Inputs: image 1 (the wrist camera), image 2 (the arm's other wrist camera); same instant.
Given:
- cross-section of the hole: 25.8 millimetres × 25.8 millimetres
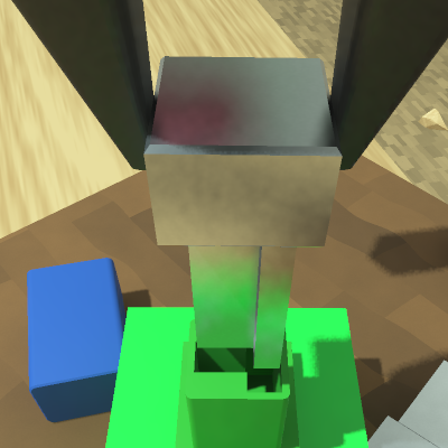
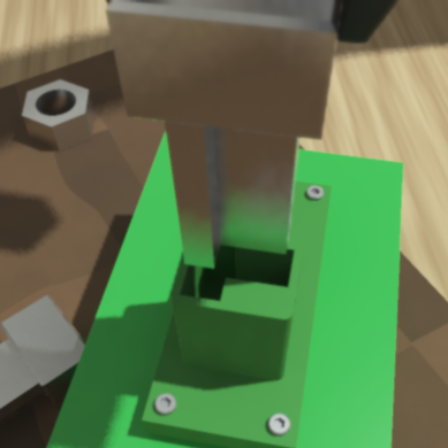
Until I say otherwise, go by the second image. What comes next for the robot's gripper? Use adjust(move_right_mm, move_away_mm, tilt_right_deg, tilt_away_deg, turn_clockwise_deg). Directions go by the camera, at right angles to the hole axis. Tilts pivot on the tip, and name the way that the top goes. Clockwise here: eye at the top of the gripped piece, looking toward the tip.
adjust(-0.1, -0.6, 0, 0, 0)
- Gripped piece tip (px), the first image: [237, 335]
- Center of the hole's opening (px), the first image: [237, 356]
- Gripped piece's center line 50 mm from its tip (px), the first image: [241, 179]
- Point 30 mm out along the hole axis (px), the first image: [238, 285]
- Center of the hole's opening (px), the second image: [241, 260]
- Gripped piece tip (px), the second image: [241, 233]
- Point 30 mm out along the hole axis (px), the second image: [241, 178]
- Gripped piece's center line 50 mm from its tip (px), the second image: [240, 50]
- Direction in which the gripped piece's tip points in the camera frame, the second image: [0.01, 0.56, 0.83]
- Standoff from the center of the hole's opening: 10.6 mm
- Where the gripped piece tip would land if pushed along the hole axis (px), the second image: [241, 258]
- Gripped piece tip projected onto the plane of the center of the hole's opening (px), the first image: [237, 358]
